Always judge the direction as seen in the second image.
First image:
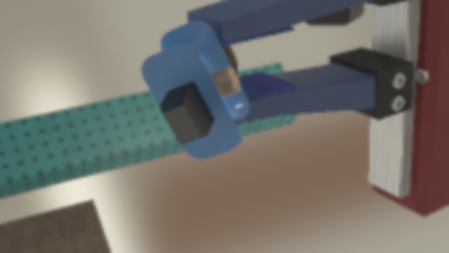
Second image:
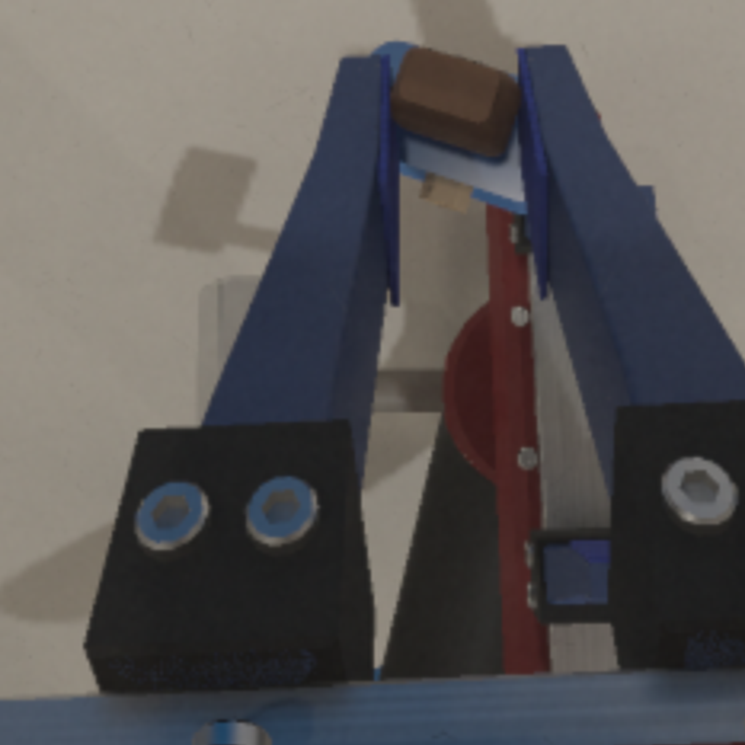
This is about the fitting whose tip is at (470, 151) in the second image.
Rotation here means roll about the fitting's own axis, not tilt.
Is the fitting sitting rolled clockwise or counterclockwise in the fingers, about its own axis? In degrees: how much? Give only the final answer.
clockwise, 21°
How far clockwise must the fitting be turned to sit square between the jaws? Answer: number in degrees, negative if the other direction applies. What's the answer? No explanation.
-21
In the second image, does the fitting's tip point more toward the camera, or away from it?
away
